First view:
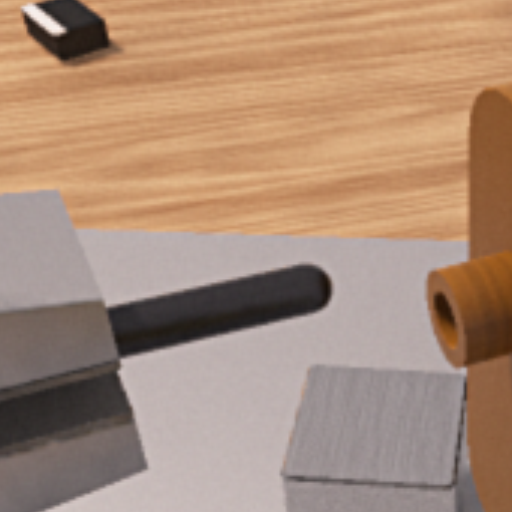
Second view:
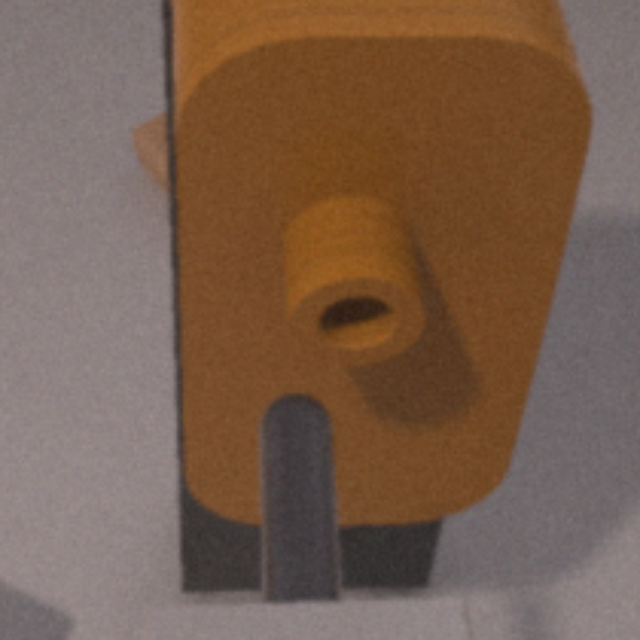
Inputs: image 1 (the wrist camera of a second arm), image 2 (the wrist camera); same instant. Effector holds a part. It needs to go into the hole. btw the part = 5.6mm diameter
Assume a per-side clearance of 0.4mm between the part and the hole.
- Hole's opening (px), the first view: [445, 319]
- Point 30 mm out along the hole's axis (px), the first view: [182, 389]

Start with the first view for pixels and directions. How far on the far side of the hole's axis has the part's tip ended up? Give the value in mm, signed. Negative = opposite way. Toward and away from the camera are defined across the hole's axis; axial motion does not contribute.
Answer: 2.0

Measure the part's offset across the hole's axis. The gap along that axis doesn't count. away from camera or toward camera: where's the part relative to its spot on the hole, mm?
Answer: away from camera, 2.0 mm
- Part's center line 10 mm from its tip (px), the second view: [299, 509]
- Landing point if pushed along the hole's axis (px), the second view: [286, 291]
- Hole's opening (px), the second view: [357, 323]
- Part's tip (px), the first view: [331, 283]

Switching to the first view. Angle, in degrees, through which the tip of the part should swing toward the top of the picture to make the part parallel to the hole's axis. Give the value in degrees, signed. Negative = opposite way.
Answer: 1
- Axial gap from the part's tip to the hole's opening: 11.1 mm
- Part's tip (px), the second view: [294, 400]
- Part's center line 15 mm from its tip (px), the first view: [196, 314]
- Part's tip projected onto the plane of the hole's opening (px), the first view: [424, 260]
